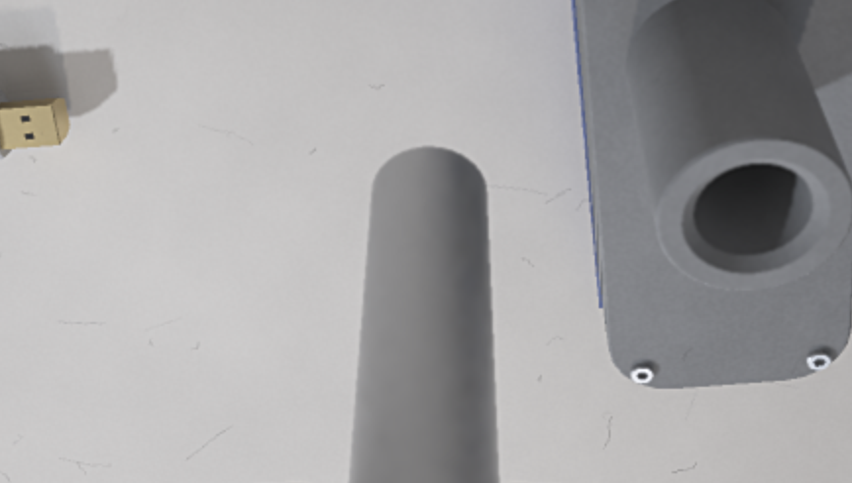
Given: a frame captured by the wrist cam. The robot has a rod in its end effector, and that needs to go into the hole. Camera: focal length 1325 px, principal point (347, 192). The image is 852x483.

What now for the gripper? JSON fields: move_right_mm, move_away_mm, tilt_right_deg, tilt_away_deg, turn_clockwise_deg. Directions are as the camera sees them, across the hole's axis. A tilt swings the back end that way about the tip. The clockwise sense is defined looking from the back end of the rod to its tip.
{"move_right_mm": 38.9, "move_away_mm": 16.1, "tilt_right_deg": 0, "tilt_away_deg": 0, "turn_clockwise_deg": 0}
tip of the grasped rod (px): (429, 194)
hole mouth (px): (755, 218)
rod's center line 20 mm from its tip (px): (427, 303)
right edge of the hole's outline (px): (816, 210)
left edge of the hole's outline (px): (695, 225)
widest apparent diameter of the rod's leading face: 116 px
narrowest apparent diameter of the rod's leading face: 93 px
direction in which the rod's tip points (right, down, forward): [0.06, -0.59, 0.80]
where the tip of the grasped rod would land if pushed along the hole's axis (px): (430, 157)
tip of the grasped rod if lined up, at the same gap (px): (766, 256)
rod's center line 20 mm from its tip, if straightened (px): (425, 303)
